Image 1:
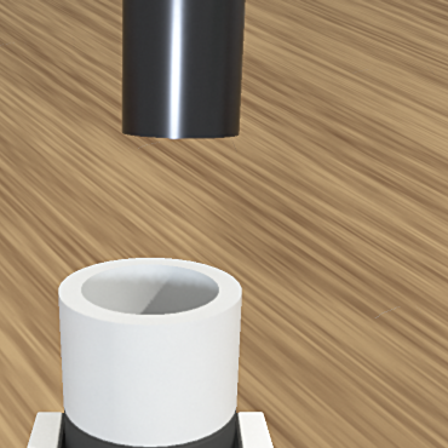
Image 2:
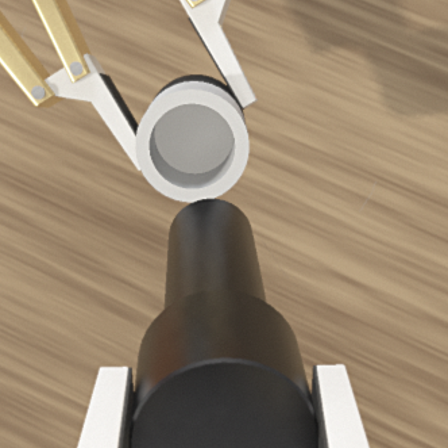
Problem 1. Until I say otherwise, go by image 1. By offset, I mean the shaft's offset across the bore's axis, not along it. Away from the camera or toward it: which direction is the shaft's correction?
Toward the camera.
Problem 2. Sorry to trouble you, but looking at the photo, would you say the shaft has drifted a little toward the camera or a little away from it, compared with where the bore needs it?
away
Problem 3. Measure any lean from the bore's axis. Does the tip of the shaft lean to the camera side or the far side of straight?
It leans to the camera side, by 5°.
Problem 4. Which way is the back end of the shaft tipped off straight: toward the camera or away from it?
The back end is tipped away from the camera.
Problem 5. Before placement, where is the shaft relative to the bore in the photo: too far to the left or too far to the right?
It's too far to the right.
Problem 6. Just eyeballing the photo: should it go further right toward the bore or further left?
It should go further left.
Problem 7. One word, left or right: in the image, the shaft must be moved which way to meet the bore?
left
